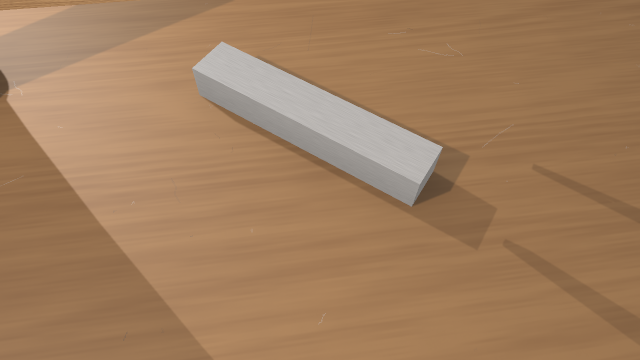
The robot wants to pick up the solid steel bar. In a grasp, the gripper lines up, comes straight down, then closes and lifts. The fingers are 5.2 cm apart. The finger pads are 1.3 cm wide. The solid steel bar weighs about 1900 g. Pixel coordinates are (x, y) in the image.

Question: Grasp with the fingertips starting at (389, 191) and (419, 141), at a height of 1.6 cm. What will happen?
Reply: It swings in the fingers, since they grip too far from its center of mass.
